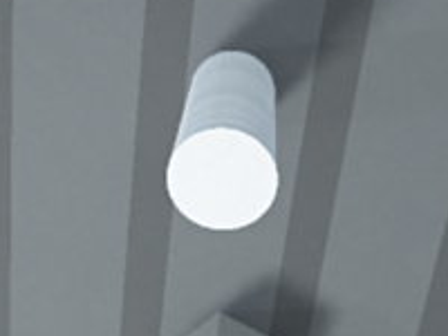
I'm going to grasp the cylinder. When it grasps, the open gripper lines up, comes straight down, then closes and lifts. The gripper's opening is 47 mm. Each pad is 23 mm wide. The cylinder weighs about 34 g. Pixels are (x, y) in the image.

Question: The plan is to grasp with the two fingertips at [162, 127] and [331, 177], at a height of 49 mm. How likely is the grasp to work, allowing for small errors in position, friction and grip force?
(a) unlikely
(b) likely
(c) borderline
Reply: b
